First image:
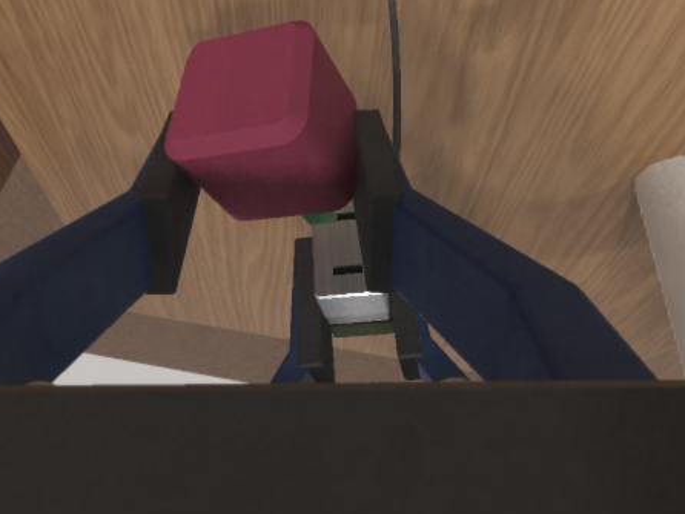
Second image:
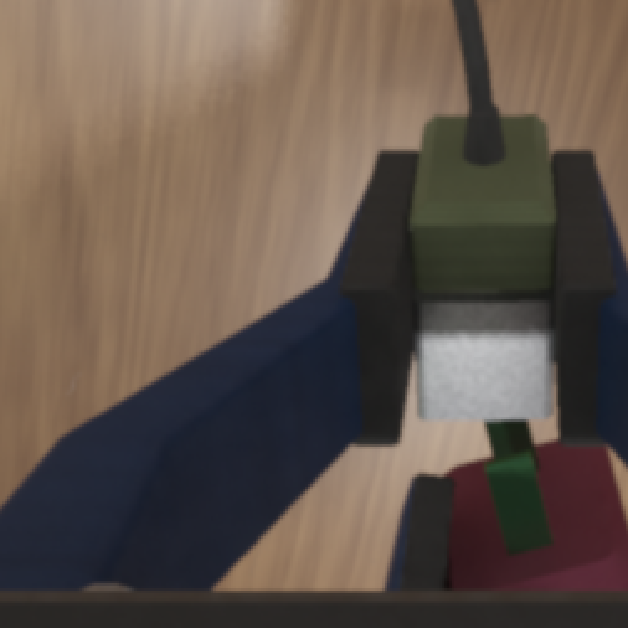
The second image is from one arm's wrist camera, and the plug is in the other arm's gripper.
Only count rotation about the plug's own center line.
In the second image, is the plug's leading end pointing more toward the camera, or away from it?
toward

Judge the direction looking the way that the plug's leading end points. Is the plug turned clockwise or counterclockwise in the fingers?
clockwise
